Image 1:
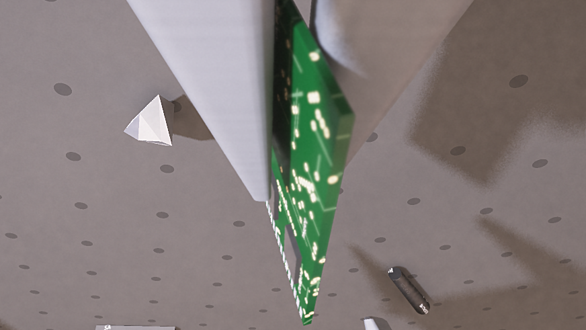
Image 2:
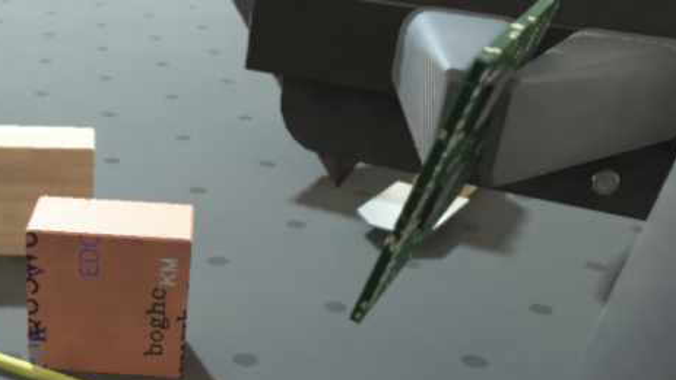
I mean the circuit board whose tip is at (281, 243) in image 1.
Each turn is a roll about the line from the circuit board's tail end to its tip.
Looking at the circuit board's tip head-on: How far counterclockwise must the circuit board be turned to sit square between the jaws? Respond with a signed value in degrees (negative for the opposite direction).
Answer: 14

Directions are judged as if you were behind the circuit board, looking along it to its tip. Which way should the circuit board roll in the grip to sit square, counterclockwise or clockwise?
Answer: Clockwise

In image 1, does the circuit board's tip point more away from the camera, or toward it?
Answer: Away
